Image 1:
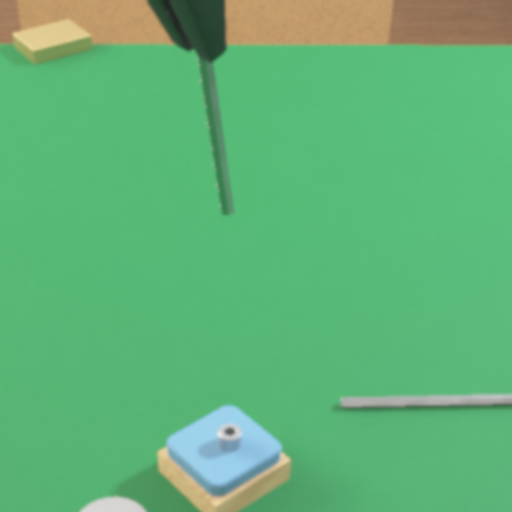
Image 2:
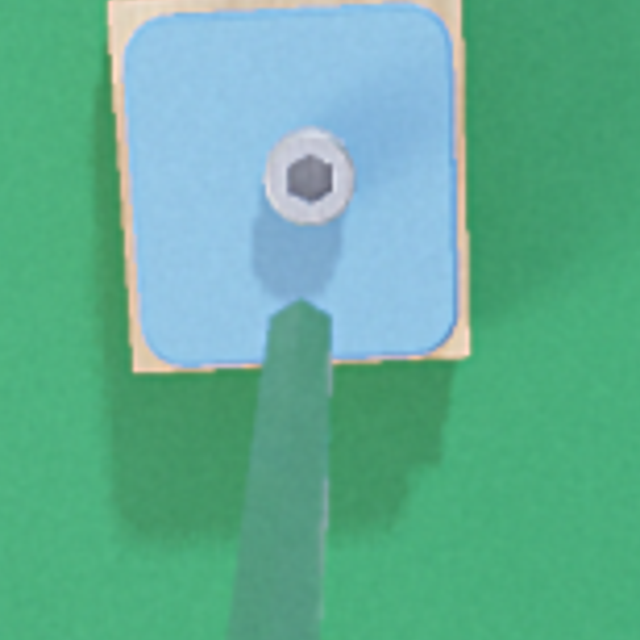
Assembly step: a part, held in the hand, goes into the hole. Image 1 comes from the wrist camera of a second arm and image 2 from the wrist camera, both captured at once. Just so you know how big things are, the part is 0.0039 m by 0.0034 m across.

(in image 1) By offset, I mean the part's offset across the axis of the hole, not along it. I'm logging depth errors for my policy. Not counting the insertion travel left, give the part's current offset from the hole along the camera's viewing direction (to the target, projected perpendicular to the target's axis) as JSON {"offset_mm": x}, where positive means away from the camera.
{"offset_mm": 2.1}
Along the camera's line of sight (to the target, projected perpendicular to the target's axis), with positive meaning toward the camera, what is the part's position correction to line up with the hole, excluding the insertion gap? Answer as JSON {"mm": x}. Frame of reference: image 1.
{"mm": 2.1}
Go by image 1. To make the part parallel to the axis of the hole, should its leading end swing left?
yes
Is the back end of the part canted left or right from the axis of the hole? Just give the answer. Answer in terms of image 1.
left
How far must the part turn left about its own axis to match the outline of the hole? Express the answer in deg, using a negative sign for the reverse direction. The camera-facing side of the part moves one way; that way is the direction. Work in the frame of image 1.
-2
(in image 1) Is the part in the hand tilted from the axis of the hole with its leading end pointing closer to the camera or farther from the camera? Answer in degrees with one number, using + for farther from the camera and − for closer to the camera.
2
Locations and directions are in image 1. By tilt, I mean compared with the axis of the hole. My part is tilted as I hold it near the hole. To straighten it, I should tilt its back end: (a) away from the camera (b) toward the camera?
a
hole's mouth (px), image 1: [229, 431]
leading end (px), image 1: [227, 212]
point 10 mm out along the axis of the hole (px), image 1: [230, 408]
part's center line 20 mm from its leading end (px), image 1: [218, 145]
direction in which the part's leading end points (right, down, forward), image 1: [0.18, 0.71, 0.68]
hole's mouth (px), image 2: [310, 179]
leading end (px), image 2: [301, 333]
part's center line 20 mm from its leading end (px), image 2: [290, 461]
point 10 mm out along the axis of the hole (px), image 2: [313, 193]
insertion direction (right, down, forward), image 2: [-0.02, -0.36, 0.93]
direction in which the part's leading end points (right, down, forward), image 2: [0.02, -0.48, 0.88]
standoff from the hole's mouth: 80.0 mm
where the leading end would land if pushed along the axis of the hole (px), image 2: [283, 174]
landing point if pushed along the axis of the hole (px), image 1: [226, 426]
